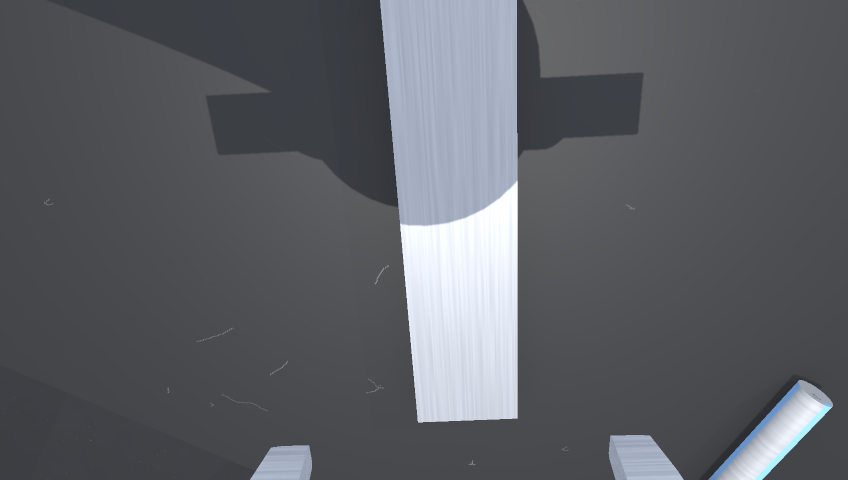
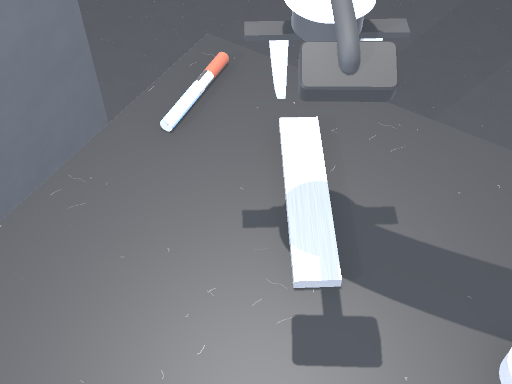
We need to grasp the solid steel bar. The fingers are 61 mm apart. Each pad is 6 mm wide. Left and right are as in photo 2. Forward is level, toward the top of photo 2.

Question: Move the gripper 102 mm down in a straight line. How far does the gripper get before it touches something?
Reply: All the way
